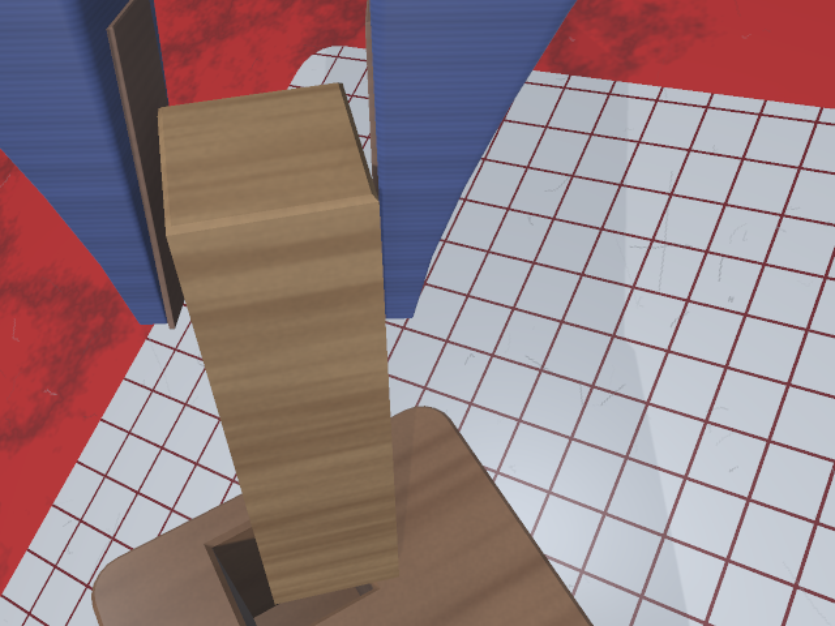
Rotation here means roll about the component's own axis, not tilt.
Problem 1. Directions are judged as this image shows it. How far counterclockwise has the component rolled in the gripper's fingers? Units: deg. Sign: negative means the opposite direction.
12

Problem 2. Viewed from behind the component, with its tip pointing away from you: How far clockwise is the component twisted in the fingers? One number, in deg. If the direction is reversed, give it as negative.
-12

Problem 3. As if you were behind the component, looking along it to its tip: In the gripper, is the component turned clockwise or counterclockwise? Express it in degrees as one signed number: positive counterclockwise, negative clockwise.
12
